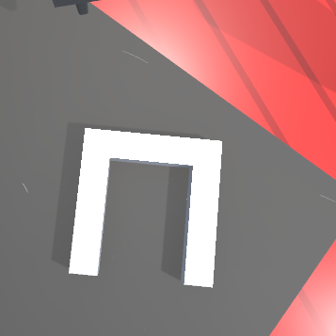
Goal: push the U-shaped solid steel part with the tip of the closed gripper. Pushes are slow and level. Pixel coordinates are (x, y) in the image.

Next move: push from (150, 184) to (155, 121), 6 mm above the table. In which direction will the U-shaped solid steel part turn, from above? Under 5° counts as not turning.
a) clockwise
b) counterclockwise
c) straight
c
